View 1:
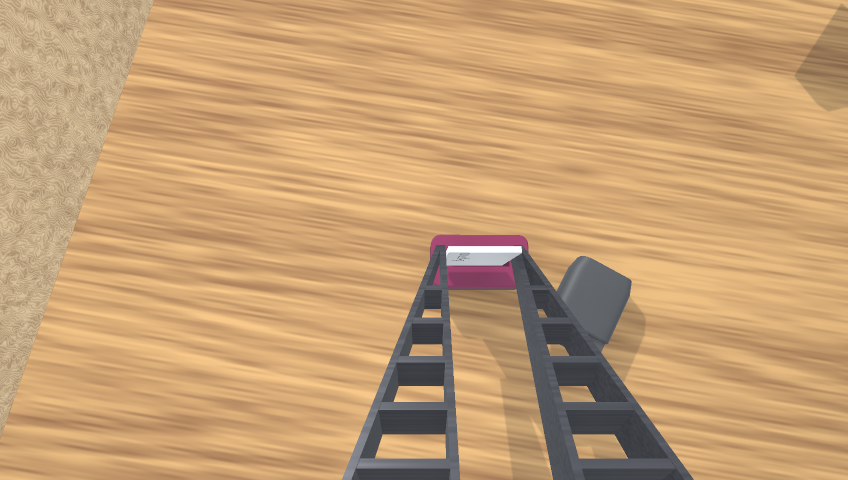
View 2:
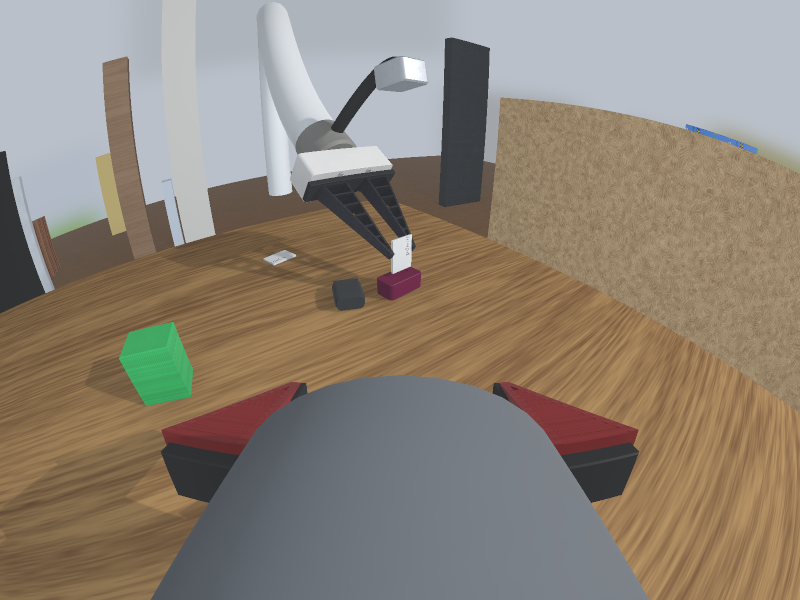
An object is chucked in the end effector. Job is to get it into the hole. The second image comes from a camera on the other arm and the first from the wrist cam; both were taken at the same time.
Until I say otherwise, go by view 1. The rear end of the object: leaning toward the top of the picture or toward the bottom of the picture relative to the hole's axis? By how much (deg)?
down, 1 degree
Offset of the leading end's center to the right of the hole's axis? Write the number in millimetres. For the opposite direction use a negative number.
-4
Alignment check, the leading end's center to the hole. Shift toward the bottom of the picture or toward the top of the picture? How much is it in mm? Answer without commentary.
0 mm
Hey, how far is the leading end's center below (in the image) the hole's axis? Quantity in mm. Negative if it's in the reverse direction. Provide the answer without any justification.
0
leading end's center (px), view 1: (471, 263)
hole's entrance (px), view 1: (480, 263)
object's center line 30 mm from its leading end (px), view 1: (484, 250)
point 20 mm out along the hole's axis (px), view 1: (488, 255)
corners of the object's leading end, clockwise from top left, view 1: (442, 260), (501, 260), (501, 265), (442, 265)
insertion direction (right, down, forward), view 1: [-0.02, 0.20, 0.98]
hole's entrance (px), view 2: (398, 274)
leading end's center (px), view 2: (401, 269)
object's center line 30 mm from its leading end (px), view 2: (401, 239)
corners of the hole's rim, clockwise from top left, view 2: (388, 277), (406, 269), (408, 270), (389, 278)
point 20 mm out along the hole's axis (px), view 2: (398, 254)
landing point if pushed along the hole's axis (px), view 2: (401, 272)
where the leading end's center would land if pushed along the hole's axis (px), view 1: (470, 264)
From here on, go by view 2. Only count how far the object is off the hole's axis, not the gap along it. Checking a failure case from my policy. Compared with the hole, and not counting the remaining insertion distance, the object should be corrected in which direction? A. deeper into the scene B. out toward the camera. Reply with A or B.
B
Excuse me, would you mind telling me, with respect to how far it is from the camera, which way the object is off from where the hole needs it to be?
Too far from the camera
